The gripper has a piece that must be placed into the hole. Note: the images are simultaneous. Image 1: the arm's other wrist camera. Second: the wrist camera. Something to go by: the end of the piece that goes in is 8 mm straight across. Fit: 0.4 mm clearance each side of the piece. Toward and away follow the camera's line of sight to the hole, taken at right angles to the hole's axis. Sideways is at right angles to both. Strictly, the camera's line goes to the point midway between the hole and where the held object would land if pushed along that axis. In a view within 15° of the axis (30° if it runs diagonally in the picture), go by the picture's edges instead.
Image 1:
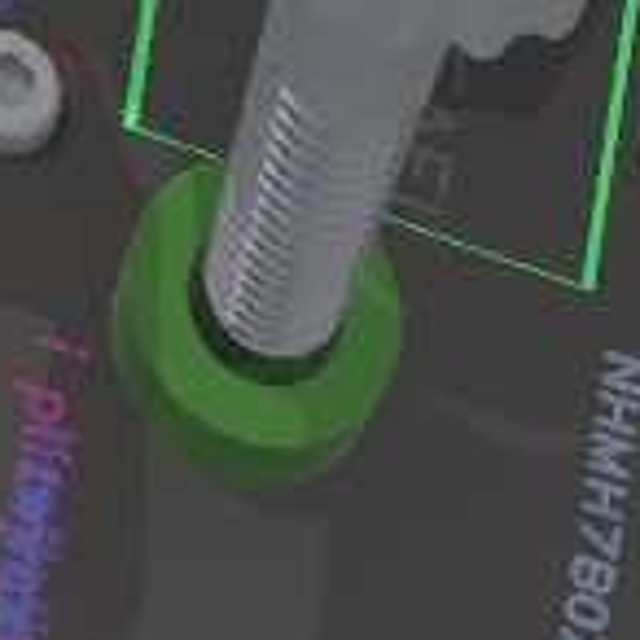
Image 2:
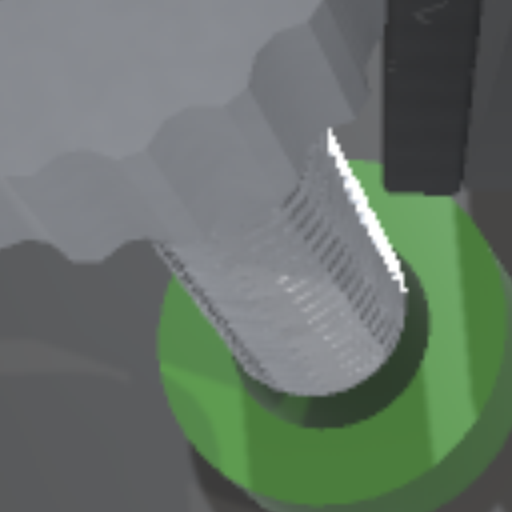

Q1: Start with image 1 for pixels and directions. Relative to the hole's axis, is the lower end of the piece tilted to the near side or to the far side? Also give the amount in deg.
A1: Far side, 2 degrees
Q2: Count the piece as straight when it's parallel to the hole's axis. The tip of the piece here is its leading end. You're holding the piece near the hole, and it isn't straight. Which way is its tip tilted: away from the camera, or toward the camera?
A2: away
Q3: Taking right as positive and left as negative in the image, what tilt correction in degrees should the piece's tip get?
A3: -3°
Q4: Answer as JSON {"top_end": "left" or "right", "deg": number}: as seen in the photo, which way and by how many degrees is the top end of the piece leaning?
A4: {"top_end": "left", "deg": 3}
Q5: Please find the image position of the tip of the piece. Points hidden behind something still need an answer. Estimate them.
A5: (275, 285)
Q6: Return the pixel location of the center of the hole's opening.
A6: (266, 302)
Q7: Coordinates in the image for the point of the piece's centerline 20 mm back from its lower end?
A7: (353, 42)
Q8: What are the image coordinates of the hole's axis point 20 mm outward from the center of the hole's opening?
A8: (370, 67)
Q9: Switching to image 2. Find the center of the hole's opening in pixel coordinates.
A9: (328, 328)
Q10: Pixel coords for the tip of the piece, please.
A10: (316, 310)
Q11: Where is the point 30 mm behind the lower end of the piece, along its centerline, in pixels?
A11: (143, 30)
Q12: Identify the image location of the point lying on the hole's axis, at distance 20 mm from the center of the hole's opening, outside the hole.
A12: (191, 175)
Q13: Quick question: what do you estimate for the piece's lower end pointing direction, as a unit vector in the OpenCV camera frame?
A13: [0.26, 0.39, 0.88]
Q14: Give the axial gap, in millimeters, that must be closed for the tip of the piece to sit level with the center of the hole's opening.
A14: 2.1 mm
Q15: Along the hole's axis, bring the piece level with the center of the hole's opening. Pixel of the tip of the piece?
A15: (328, 323)
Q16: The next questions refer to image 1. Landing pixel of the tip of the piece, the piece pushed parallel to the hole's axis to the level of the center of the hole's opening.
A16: (265, 306)
